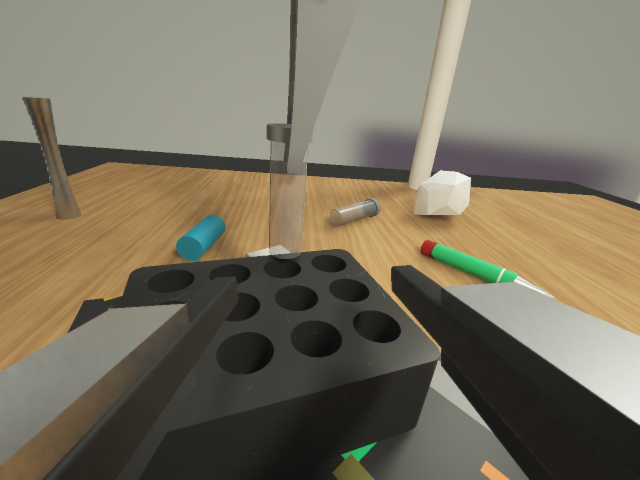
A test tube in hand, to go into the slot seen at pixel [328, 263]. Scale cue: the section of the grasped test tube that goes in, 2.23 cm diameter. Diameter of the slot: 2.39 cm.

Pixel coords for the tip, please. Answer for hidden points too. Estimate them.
[285, 252]
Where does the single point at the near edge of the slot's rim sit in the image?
[329, 272]
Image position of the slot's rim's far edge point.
[328, 254]
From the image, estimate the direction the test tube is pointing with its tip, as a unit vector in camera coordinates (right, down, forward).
[-0.08, 0.90, 0.42]
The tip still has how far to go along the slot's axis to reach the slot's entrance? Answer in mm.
1.3 mm
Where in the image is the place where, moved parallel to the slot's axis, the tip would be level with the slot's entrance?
[285, 254]
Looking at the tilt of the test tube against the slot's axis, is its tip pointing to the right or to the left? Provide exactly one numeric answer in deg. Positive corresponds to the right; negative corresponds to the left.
0.0
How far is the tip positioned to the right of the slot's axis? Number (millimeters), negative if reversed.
-30.4
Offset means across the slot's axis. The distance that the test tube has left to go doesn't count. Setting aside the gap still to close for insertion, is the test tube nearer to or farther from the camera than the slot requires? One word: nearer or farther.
farther
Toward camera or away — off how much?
8.4 mm away from the camera.
